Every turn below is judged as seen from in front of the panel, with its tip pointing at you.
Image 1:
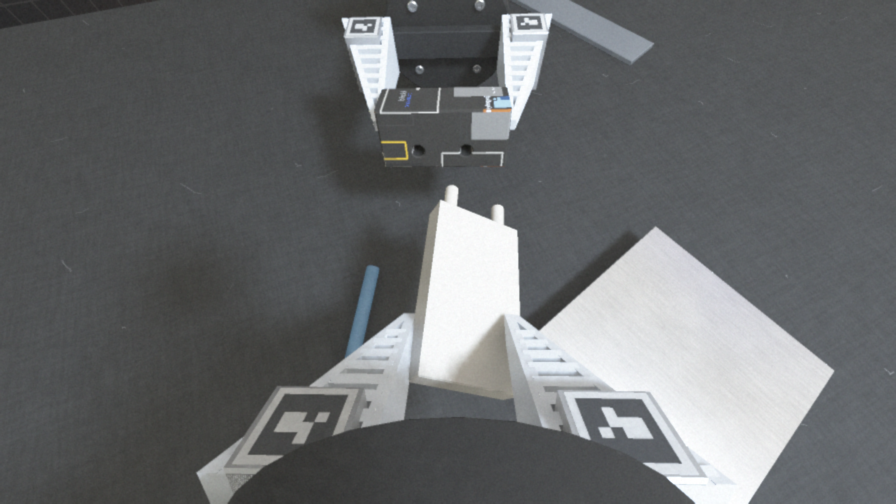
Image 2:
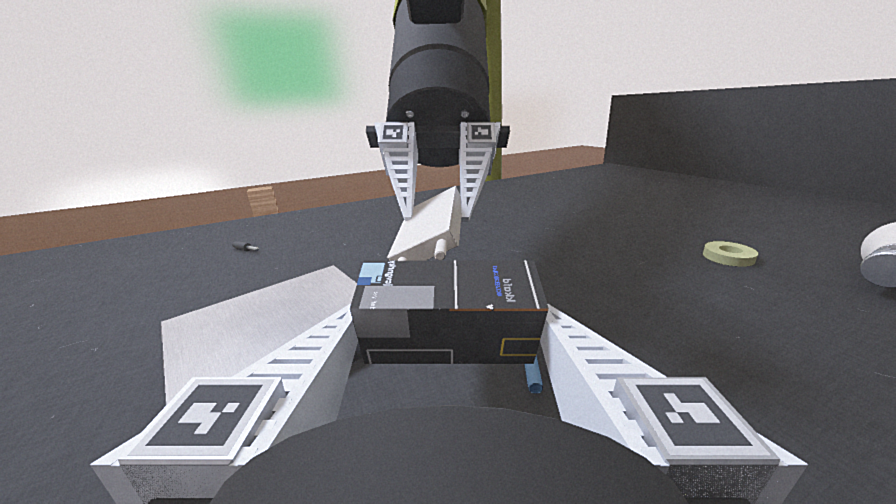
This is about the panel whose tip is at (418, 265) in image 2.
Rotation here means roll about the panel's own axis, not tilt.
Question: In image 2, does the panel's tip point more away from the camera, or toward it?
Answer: Toward
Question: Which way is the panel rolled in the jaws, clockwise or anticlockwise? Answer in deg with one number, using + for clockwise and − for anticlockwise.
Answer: -28.5
